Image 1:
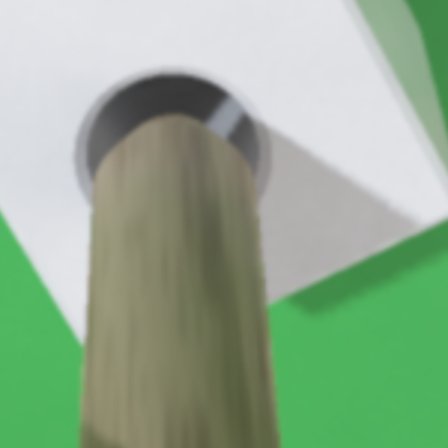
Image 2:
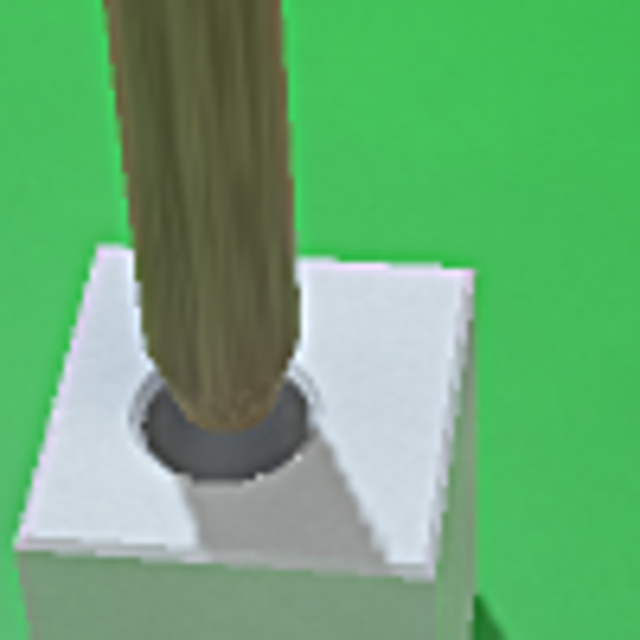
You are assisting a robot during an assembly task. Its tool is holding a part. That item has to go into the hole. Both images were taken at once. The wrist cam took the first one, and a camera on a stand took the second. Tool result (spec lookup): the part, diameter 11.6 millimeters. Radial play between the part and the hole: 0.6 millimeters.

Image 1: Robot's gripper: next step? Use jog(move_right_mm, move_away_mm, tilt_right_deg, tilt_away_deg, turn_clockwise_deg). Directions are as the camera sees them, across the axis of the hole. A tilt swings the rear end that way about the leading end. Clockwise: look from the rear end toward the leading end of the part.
jog(0.0, 0.4, 0, 0, 0)

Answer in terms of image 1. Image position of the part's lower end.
[173, 160]

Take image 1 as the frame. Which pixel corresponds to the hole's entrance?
[173, 158]

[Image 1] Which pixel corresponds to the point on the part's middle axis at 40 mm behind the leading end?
[179, 434]

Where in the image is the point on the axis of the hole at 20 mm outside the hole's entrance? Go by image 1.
[173, 278]

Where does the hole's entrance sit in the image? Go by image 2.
[225, 412]

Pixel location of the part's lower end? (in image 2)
[227, 397]

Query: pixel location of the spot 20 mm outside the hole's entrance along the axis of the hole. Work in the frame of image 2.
[207, 214]

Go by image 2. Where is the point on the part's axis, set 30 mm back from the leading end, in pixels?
[200, 87]

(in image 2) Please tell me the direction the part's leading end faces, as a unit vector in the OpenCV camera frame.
[0.03, 0.71, 0.71]

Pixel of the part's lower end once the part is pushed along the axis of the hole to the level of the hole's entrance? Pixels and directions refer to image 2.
[229, 409]

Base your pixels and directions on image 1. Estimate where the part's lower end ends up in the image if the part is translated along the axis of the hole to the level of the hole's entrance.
[173, 153]
